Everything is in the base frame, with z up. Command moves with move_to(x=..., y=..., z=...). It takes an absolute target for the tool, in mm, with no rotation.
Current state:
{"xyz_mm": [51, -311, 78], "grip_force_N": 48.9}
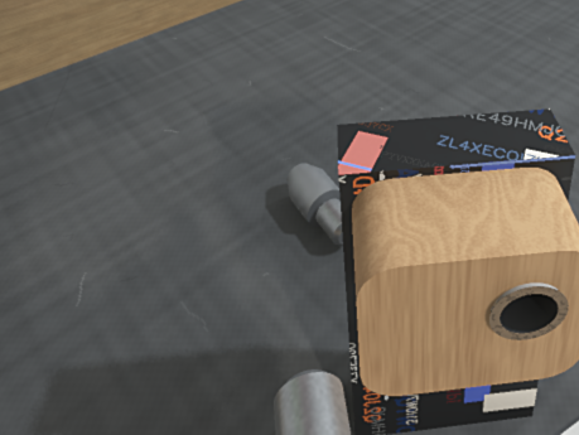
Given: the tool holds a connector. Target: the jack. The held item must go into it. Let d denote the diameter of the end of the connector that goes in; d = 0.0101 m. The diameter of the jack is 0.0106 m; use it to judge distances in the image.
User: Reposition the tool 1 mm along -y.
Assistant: move_to(x=51, y=-312, z=78)
